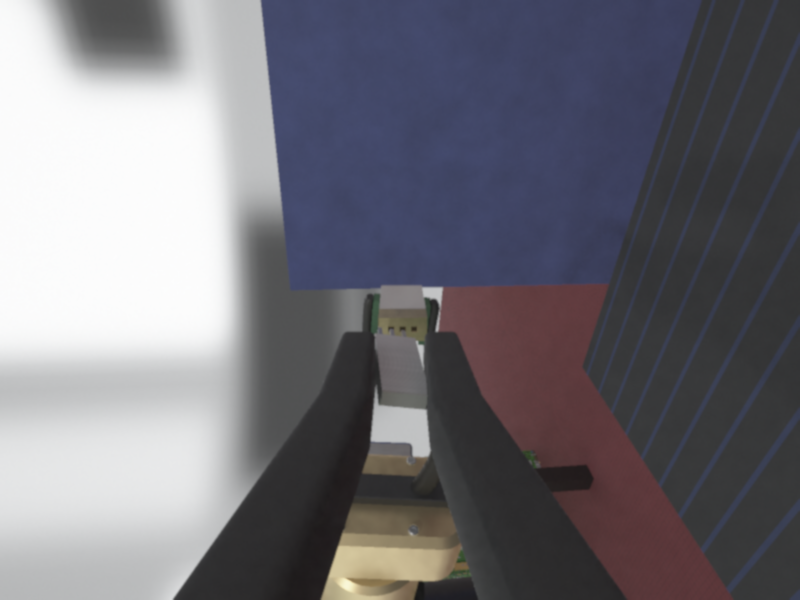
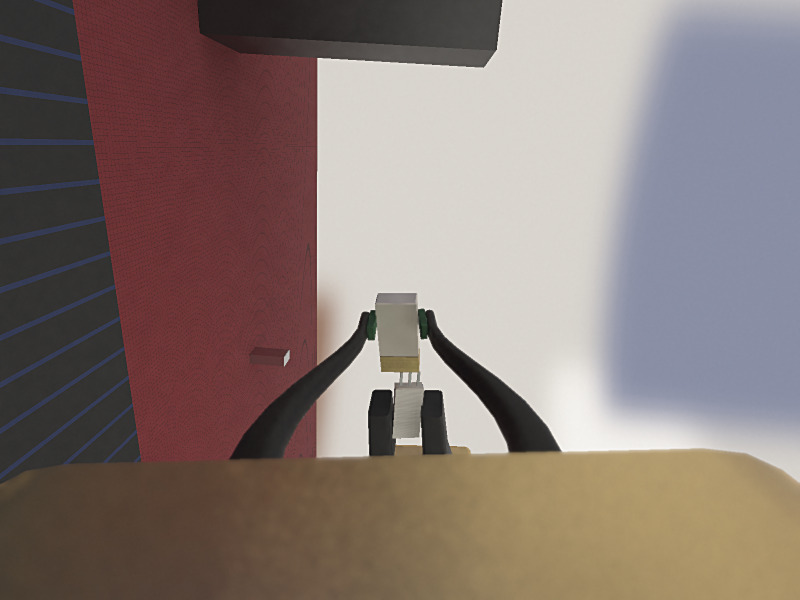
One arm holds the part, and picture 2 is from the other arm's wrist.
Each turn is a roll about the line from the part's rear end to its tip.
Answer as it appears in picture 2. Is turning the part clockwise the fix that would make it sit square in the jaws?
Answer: Yes
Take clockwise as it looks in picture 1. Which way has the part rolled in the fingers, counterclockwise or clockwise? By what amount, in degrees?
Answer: 12 degrees clockwise
